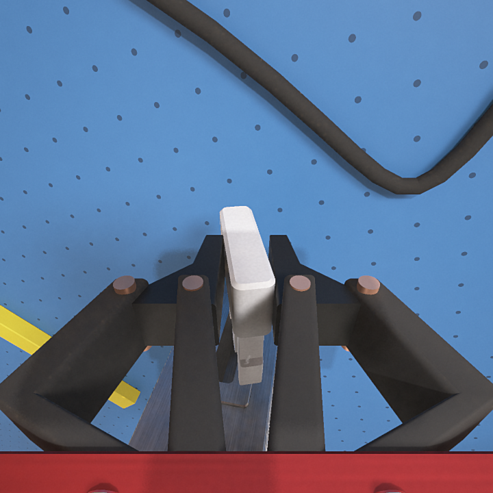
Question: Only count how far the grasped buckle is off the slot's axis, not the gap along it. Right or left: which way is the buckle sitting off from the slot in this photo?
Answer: right

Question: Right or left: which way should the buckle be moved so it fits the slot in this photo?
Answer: left

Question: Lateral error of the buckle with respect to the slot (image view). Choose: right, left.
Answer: Right

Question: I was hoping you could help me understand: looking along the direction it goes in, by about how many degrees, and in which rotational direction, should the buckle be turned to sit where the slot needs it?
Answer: 20° clockwise

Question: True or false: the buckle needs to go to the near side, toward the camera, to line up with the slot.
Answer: False

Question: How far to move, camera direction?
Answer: 6.5 mm away from the camera.

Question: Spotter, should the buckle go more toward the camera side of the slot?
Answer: No

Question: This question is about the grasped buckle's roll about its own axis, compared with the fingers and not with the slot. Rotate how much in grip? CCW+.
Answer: -9°

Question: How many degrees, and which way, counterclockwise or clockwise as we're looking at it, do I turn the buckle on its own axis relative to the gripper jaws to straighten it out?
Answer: 9 degrees clockwise
